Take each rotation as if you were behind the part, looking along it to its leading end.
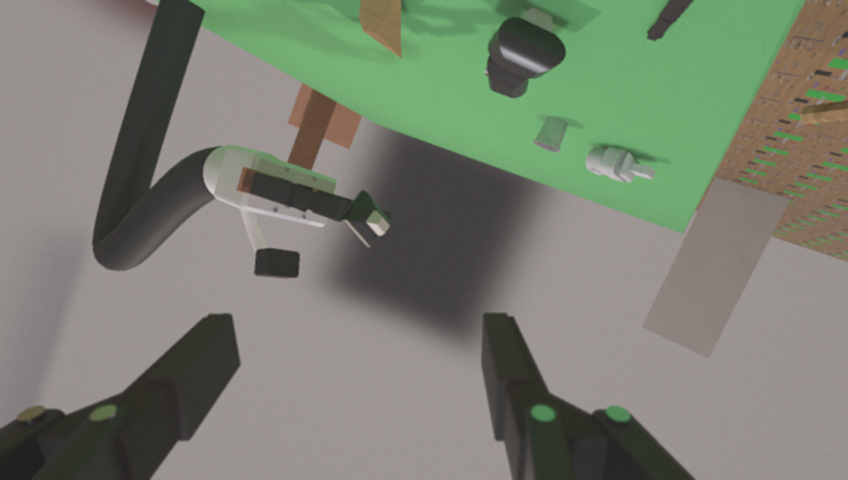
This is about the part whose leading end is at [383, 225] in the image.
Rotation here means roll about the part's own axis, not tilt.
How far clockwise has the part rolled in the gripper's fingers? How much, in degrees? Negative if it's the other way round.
-26
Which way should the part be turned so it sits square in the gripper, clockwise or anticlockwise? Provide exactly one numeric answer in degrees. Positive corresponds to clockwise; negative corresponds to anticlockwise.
26
